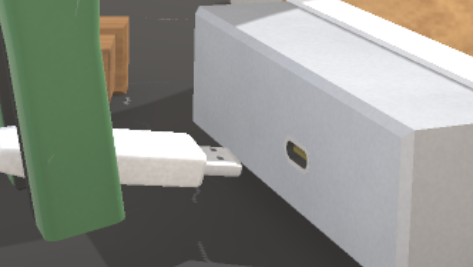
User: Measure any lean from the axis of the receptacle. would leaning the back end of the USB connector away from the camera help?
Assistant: yes

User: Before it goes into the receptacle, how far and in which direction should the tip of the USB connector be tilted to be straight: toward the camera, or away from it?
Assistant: 3° toward the camera

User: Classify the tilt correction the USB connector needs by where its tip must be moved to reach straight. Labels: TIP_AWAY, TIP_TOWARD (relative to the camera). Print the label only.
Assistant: TIP_TOWARD

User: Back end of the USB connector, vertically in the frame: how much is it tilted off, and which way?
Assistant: 9°, up

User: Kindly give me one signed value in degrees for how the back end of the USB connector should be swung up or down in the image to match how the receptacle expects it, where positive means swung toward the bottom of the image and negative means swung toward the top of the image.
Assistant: +9°

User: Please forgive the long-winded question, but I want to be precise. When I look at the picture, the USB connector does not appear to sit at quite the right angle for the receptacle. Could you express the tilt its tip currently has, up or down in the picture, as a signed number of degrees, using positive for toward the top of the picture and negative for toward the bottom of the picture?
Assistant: -9°

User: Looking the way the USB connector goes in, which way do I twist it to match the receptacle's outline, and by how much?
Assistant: Counterclockwise, 5°

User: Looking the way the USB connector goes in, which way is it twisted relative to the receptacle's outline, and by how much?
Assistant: Clockwise, 5°

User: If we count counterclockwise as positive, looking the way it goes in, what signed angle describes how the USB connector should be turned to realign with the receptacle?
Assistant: 5°

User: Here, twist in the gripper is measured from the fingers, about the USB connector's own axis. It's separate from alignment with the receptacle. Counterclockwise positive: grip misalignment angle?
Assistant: -5°

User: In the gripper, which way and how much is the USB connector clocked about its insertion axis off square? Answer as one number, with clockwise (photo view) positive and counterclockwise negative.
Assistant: 5°

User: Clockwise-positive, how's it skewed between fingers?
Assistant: +5°
